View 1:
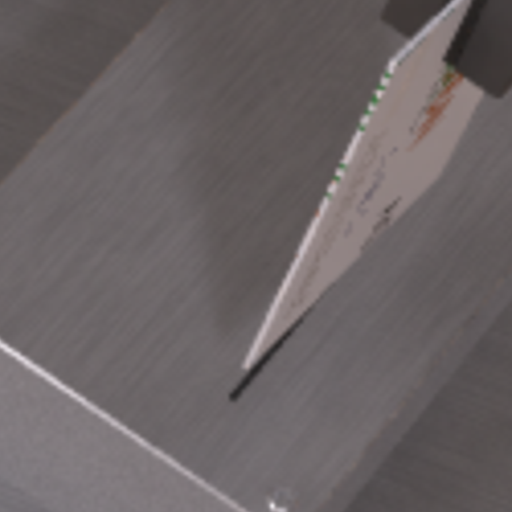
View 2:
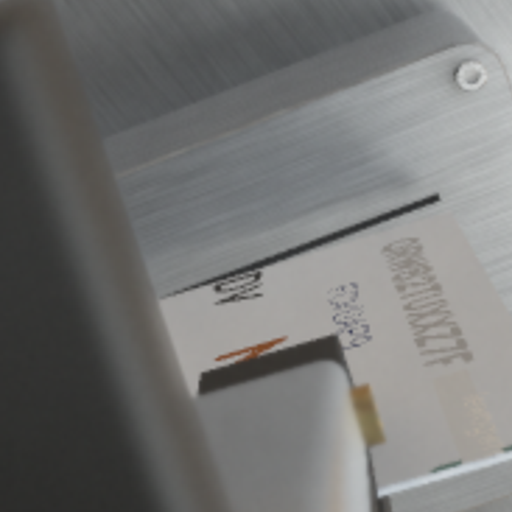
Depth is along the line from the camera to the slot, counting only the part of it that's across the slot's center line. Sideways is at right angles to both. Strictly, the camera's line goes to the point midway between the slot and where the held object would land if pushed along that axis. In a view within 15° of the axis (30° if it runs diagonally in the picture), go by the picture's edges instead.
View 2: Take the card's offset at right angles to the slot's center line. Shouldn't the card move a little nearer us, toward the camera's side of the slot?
No
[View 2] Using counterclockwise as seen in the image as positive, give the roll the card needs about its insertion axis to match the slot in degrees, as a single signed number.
4
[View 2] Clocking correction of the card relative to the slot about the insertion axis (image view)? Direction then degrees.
CCW 4 deg
